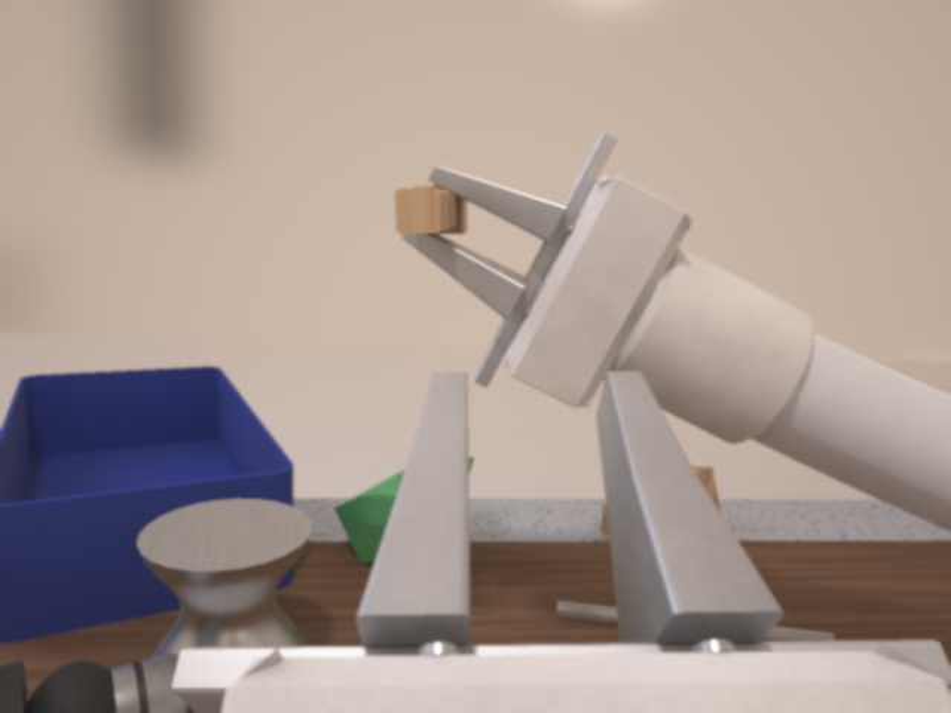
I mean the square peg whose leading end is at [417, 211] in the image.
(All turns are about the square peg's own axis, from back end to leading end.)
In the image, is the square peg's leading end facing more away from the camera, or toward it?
Toward
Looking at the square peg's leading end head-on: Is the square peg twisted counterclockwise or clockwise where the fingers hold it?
Counterclockwise
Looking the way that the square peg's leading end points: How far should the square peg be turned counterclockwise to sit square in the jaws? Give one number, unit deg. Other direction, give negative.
27
